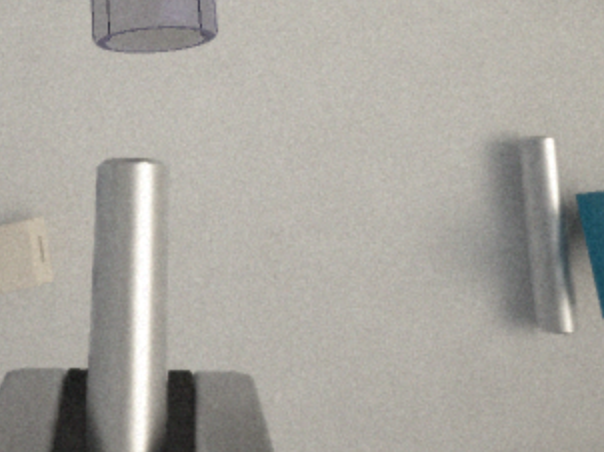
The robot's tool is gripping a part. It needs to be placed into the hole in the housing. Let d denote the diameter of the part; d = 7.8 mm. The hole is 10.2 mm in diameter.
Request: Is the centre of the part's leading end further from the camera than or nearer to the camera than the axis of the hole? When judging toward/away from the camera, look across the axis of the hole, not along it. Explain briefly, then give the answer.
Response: Tip at x=133, y=161, hole at x=155, y=40
Gap along the axis ≈ 12.5 mm
Pushed straight in, it lands at x=127, y=46
Its miss has a component of 4.6 px further from the camera
Scale that way ≈ 1.94 px/mm
Offset = 4.6 / 1.94 = 2.4 mm
Final answer: Further

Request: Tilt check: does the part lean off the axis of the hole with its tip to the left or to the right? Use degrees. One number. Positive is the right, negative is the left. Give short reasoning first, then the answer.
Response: Tip at x=133, y=161
20 mm back along its center line: x=127, y=371
If it were straight, that would be at x=144, y=368
The difference has a component of 16.7 px to the left
At about 10.2 px/mm, that's 16.7 / 10.2 = 1.6 mm
Its rear end leans asin(1.6 / 20) = 5° that way, so its tip points to the right
Final answer: +5

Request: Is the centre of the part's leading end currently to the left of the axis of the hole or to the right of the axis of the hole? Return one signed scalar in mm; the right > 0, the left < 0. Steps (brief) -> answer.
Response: Tip at x=133, y=161, hole at x=155, y=40
Gap along the axis ≈ 12.5 mm
Pushed straight in, it lands at x=127, y=46
Its miss has a component of 28.6 px to the left
Scale that way ≈ 9.08 px/mm
Offset = 28.6 / 9.08 = 3.1 mm
Final answer: -3.1
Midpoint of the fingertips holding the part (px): x=130, y=382
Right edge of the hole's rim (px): x=202, y=37
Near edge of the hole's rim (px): x=156, y=29
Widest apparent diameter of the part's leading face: 61 px
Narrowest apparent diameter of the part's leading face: 8 px
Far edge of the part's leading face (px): x=134, y=165
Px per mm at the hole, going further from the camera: 2.0
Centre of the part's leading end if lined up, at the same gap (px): x=163, y=158
